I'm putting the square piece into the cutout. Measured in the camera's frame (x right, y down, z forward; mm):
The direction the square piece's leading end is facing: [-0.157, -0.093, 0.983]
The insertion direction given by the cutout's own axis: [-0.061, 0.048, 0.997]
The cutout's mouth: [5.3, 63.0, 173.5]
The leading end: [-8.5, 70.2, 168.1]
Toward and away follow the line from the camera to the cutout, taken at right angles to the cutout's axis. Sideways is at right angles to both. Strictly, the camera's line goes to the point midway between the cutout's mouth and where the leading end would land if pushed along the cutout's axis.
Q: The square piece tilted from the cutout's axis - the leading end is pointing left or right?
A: left
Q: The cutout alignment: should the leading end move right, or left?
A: right
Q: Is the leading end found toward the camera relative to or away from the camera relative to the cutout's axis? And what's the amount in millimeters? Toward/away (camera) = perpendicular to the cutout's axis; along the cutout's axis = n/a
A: away, 5.2 mm
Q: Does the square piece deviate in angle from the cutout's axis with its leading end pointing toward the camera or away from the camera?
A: toward
